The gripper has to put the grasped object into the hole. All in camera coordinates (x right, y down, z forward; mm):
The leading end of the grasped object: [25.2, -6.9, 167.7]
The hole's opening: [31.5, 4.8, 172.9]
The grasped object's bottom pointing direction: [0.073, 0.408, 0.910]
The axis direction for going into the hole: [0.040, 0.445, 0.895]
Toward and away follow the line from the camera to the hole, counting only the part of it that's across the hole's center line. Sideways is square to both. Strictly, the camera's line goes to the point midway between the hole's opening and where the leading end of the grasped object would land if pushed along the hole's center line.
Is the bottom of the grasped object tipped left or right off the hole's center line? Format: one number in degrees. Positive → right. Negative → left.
1
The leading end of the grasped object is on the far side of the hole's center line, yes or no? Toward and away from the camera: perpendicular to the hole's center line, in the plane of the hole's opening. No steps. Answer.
yes
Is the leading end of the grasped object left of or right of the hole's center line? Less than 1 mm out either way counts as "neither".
left
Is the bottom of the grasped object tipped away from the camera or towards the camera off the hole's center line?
away
